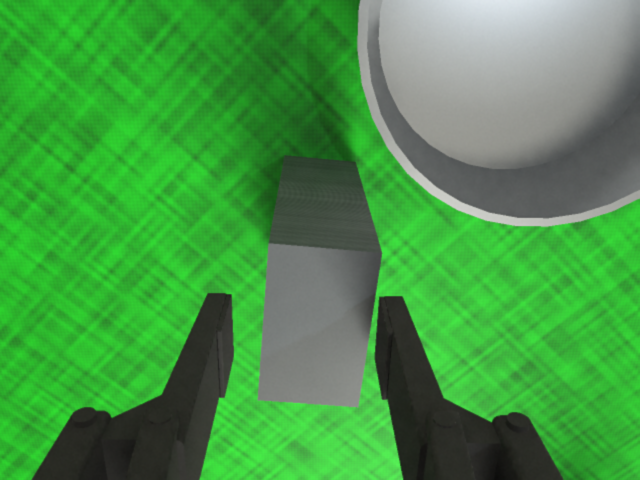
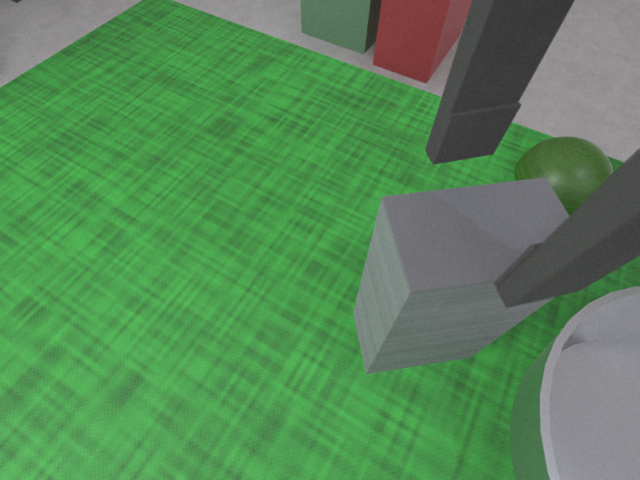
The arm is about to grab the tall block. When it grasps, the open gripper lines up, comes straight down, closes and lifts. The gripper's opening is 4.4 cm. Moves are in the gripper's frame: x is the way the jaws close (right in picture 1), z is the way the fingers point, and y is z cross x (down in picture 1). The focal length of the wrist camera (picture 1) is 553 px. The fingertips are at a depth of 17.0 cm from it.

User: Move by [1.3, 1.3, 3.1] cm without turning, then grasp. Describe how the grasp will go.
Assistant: A finger hits the tall block on the way in.

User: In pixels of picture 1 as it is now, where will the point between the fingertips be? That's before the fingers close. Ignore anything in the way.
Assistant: [339, 311]

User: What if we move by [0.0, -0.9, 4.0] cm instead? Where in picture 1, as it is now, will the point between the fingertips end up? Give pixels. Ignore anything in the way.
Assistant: [306, 248]

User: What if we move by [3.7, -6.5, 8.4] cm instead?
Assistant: [401, 77]

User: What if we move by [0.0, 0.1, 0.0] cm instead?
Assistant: [304, 328]

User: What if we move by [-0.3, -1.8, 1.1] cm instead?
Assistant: [298, 256]

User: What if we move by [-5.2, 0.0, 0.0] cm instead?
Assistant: [133, 323]

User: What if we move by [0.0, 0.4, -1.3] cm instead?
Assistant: [304, 360]

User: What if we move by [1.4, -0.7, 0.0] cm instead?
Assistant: [352, 306]

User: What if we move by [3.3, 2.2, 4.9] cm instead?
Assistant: [386, 309]
